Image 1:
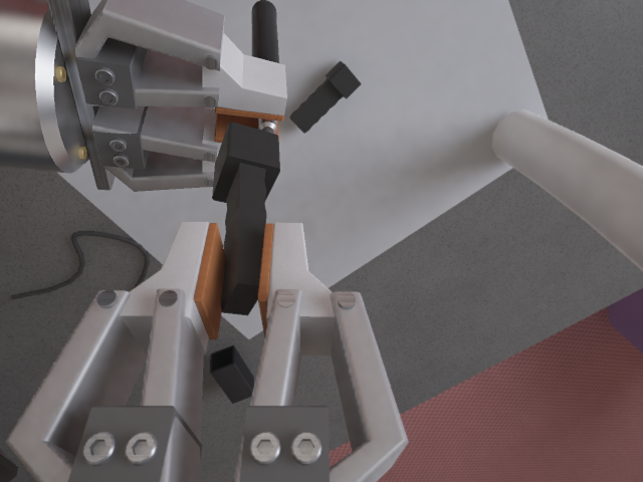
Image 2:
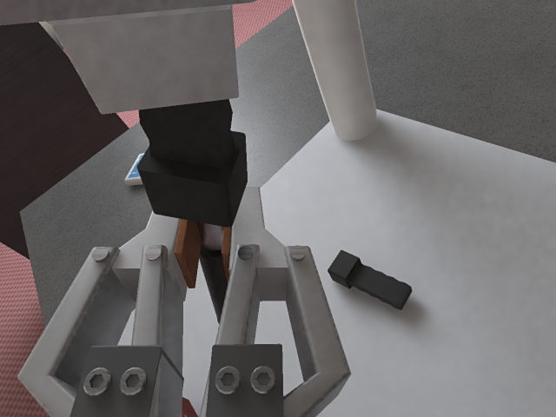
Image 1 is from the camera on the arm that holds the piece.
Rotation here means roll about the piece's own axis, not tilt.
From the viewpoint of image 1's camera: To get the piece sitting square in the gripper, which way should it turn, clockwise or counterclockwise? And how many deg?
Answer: 23° counterclockwise
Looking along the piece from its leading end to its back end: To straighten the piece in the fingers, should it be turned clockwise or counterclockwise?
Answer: clockwise
